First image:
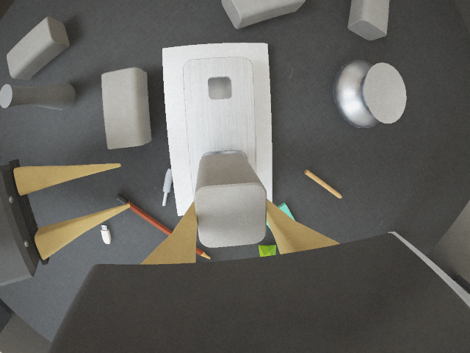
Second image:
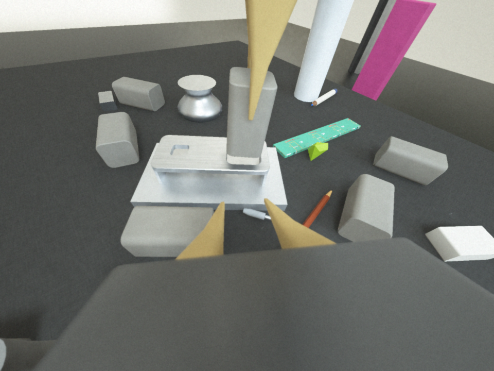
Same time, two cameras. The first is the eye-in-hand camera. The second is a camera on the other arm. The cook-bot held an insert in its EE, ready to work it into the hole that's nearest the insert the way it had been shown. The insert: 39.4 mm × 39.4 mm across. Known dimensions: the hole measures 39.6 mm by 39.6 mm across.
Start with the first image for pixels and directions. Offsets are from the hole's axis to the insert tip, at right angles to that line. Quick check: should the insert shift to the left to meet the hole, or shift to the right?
It should shift to the right.
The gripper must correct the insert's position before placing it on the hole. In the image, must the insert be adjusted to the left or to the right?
To the right
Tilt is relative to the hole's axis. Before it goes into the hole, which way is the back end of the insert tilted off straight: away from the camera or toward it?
The back end is tilted 3° away from the camera.
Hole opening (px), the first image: (225, 173)
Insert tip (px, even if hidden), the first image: (223, 176)
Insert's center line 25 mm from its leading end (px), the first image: (225, 186)
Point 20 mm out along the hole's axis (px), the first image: (226, 180)
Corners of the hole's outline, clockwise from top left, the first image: (200, 153), (246, 150), (247, 192), (204, 196)
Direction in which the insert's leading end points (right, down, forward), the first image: [-0.09, -0.35, 0.93]
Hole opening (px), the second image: (243, 152)
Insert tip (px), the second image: (243, 146)
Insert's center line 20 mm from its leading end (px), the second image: (245, 131)
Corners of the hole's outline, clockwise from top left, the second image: (227, 141), (258, 143), (261, 164), (226, 163)
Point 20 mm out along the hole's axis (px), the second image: (244, 138)
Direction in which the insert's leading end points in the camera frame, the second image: [-0.12, 0.62, 0.77]
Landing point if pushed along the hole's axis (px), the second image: (243, 153)
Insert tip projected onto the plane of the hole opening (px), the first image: (223, 173)
